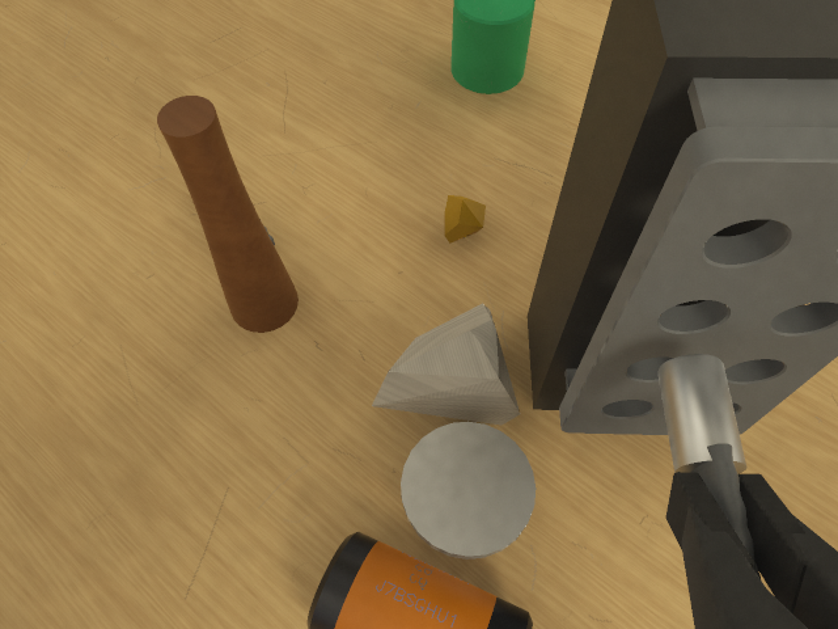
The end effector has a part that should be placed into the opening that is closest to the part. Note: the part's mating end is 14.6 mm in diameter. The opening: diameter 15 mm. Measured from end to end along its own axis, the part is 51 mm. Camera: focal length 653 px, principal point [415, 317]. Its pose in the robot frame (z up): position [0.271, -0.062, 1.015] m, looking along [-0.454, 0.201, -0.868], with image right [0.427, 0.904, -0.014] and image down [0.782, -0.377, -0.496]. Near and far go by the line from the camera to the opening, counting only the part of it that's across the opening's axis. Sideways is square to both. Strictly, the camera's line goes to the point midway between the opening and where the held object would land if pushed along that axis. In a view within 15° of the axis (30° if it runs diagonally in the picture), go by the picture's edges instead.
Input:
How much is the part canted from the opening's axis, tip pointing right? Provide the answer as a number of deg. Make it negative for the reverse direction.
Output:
0

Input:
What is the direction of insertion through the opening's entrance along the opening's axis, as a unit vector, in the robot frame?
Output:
[-0.89, 0.45, 0.00]

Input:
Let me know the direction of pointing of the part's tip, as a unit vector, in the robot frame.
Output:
[-0.89, 0.45, 0.00]

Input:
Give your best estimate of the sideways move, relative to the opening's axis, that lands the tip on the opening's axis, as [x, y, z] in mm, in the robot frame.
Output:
[-0.2, -0.5, 8.4]

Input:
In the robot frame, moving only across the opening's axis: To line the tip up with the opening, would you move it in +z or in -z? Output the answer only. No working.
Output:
+z

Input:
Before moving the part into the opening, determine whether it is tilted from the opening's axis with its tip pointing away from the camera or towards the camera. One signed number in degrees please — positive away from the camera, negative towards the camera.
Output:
0

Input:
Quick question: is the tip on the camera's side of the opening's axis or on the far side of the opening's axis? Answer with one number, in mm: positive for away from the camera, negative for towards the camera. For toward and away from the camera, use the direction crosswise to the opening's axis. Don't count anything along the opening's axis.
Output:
7.8

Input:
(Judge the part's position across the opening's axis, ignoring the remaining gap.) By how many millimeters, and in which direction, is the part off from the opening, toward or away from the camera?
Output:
7.8 mm away from the camera
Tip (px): [689, 367]
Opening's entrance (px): [693, 317]
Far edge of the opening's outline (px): [696, 332]
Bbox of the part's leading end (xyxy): [659, 354, 721, 379]
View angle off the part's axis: 66°
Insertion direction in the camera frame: [0.03, -0.87, 0.50]
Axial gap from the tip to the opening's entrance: 8.7 mm
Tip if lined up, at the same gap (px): [700, 351]
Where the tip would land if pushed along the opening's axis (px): [683, 334]
